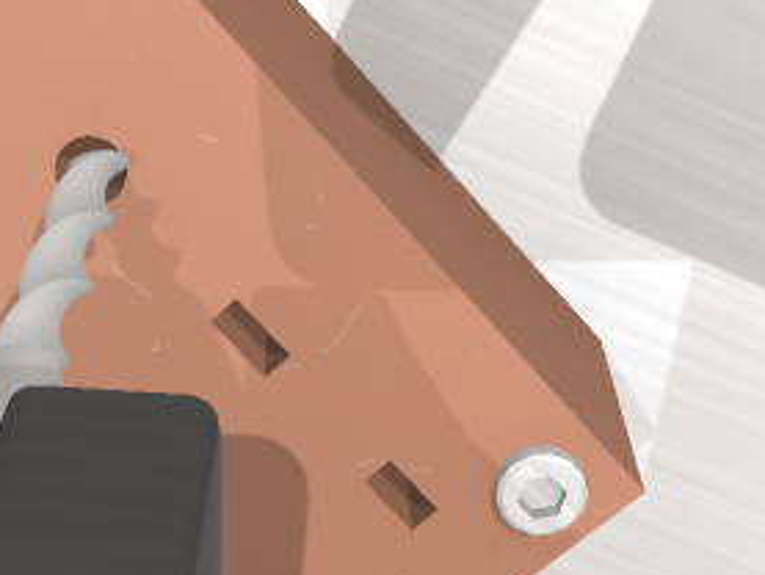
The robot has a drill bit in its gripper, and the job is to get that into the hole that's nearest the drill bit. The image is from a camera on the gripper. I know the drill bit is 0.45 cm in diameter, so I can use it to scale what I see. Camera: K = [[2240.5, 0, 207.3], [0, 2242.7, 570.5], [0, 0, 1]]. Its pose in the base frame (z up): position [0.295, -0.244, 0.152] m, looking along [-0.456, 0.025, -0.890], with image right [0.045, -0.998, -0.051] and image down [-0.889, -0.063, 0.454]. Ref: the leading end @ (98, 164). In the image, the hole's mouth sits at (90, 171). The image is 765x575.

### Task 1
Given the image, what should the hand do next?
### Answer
Tilt the drill bit's back end 3 deg nearer to the camera, pivoting on its leading end. Move the drill bit 1 mm further from the camera. Then guide it straight in.
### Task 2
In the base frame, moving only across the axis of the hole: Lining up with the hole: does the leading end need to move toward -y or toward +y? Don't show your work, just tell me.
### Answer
+y
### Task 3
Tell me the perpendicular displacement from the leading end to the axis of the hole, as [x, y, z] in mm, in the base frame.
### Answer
[-1.1, 0.7, 0.0]
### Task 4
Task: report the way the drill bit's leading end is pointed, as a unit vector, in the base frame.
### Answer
[0.05, -0.03, -1.00]
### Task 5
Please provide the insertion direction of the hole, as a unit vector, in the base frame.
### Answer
[0.00, 0.00, -1.00]
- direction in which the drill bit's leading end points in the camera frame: [0.08, -0.49, 0.87]
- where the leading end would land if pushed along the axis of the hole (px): (101, 156)
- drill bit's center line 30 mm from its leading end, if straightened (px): (49, 317)
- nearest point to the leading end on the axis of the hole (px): (87, 179)
